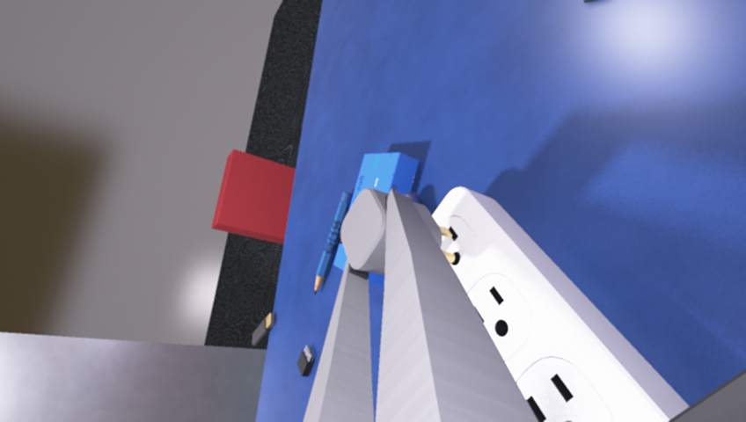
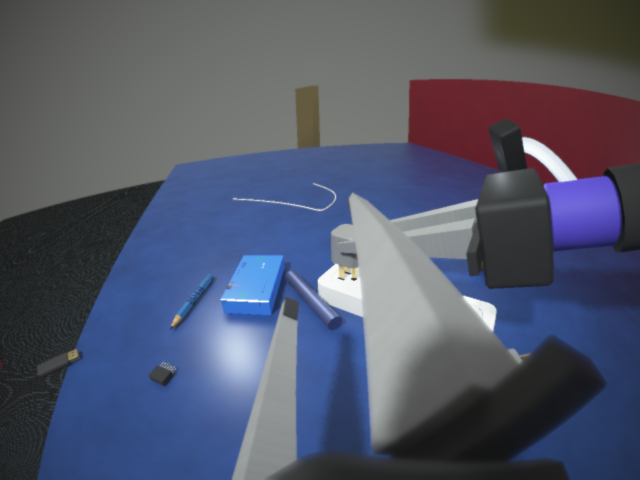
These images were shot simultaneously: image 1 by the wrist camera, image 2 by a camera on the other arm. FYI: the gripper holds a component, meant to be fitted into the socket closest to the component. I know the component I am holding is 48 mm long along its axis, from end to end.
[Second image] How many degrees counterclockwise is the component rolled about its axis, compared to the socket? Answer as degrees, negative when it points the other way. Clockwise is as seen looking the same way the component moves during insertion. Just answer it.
0
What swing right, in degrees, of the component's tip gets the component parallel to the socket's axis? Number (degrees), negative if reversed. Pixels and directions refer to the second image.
0
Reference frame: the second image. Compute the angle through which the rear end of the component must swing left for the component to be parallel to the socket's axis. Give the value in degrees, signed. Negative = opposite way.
0
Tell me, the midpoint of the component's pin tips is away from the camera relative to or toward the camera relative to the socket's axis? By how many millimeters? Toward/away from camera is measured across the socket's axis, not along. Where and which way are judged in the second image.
Toward, 0.2 mm
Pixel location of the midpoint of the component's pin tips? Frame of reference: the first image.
[446, 249]
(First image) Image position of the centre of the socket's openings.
[449, 250]
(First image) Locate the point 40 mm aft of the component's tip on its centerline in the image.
[376, 231]
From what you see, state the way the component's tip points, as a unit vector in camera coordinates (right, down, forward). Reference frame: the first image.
[0.83, 0.25, 0.50]
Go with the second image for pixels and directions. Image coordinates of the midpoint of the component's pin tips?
[349, 275]
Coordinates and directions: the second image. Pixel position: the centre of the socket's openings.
[348, 277]
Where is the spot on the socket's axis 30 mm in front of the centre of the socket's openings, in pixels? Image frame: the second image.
[349, 250]
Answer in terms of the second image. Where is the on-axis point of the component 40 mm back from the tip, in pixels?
[349, 239]
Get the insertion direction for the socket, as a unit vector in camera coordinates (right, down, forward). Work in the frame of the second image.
[0.03, 0.89, 0.45]
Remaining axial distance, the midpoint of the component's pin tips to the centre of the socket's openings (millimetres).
2.5 mm
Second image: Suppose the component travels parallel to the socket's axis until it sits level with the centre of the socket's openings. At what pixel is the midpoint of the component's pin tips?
[349, 277]
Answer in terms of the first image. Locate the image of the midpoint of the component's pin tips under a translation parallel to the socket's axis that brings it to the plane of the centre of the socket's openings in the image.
[450, 250]
